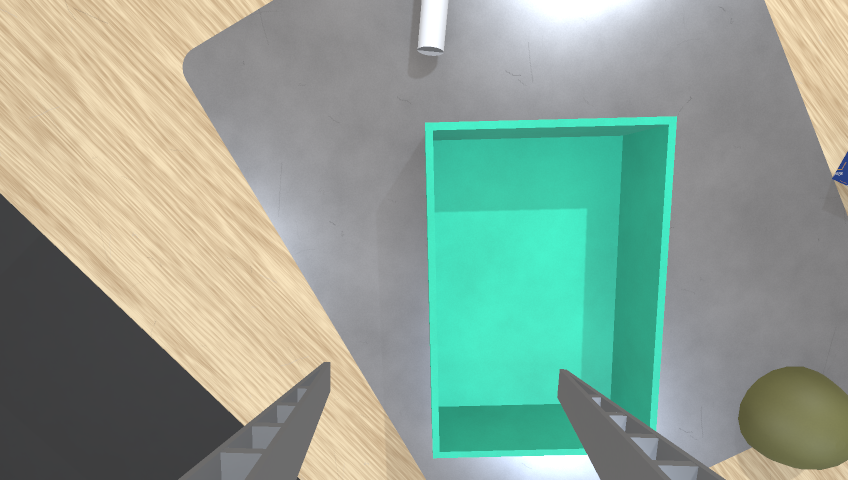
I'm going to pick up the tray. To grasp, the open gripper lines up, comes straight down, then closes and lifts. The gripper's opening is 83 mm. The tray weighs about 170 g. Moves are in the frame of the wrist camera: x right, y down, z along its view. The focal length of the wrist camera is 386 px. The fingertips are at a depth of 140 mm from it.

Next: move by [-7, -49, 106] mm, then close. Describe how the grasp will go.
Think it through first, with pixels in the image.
Open fingertips: [360, 240] and [490, 244]
Their height above the table: 13 mm
Way in: clear.
The fingers overlap it by 37 mm from their tips.
Width at the pads: 5 mm
Once gripped, the pads press on it head-on.
Weight: about 170 g
Center of mass: [530, 283], 68 mm horizontally from the middle of where it's gripped
The pads can hold that.
Answer: It's held firmly, and lifts cleanly.

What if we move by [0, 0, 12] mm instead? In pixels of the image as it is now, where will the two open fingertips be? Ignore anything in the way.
[338, 365] and [547, 371]

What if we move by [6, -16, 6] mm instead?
[349, 327] and [567, 334]
